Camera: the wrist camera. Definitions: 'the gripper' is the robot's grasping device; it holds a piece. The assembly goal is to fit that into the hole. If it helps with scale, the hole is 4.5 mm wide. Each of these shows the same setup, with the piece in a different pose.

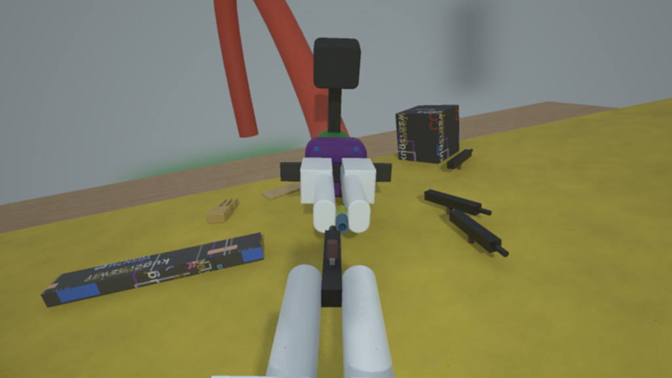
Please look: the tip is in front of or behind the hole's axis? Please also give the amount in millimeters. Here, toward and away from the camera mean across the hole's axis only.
Behind, 0.4 mm

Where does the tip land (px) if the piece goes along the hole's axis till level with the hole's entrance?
(332, 227)

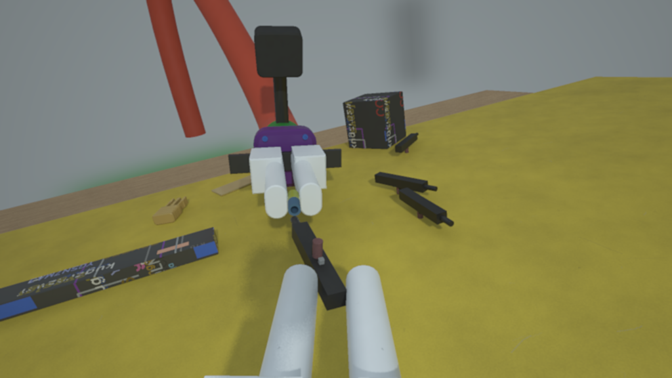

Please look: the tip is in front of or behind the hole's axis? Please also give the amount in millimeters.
Behind, 1.5 mm

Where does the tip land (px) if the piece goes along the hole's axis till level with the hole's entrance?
(293, 212)

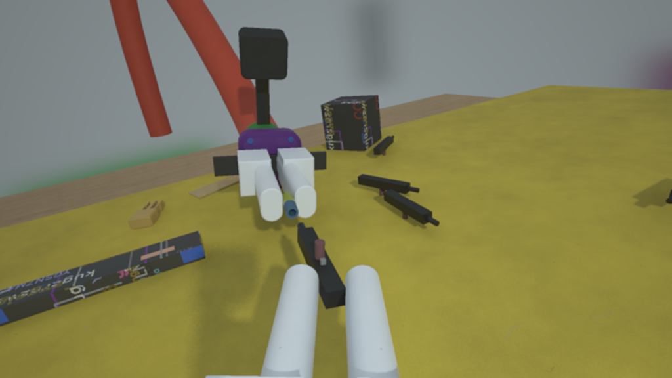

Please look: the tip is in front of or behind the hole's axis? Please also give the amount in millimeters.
Behind, 4.0 mm

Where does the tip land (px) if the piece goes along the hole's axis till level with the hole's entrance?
(297, 217)

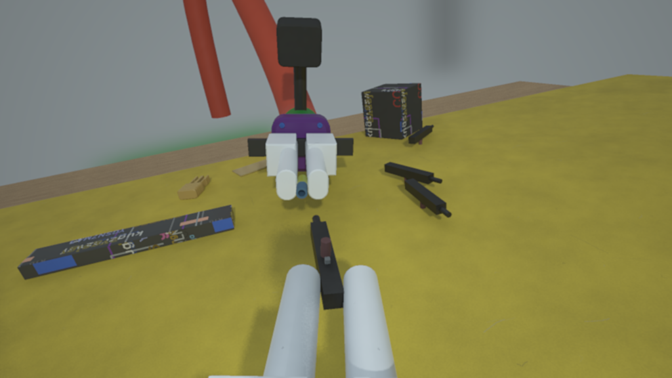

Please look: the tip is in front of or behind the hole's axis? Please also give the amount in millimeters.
Behind, 2.6 mm

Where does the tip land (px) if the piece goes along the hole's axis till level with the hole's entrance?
(315, 197)

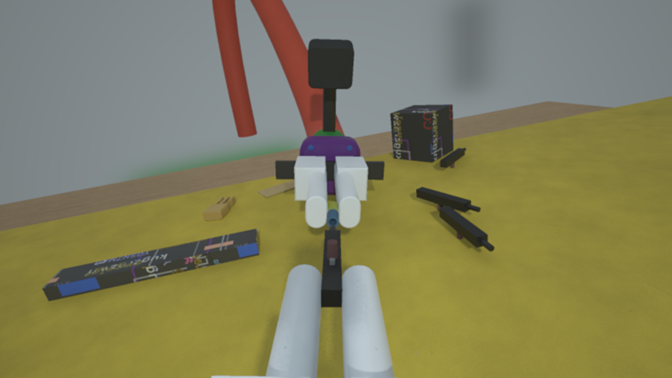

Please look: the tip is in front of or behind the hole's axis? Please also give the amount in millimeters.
0.0 mm

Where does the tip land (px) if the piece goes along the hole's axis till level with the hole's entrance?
(332, 222)

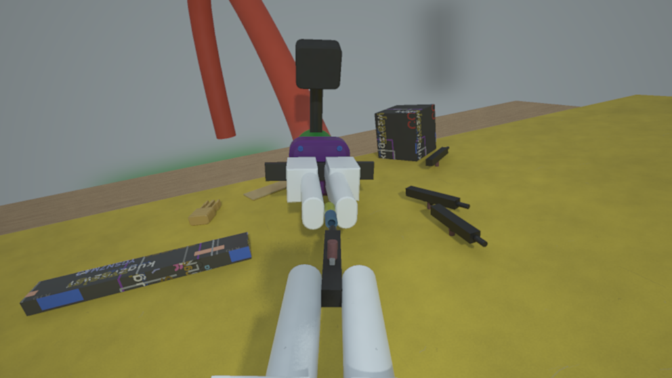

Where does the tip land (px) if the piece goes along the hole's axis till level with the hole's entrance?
(331, 222)

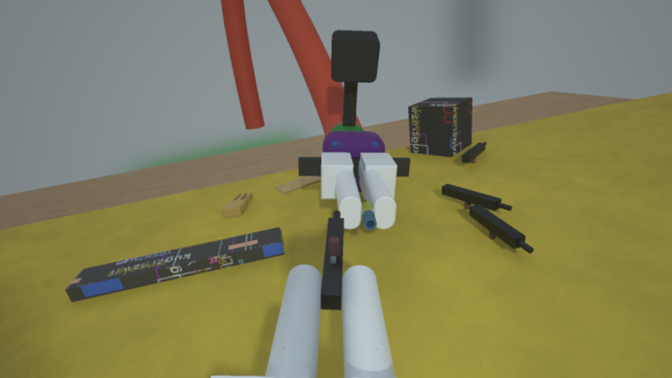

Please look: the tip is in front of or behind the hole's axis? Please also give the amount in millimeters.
In front, 10.1 mm

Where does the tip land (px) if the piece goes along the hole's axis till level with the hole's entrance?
(336, 211)

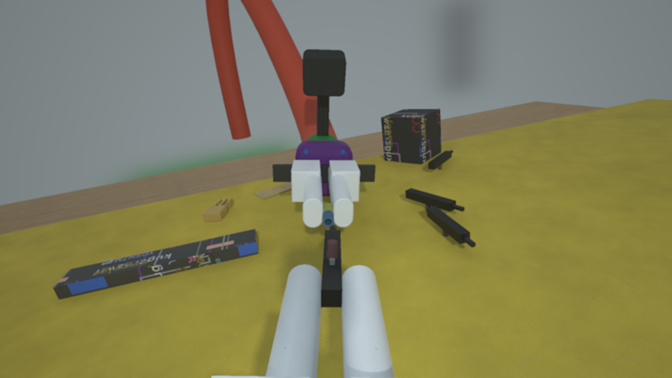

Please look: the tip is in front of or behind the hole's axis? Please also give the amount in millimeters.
In front, 7.6 mm

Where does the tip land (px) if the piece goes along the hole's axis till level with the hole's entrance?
(332, 210)
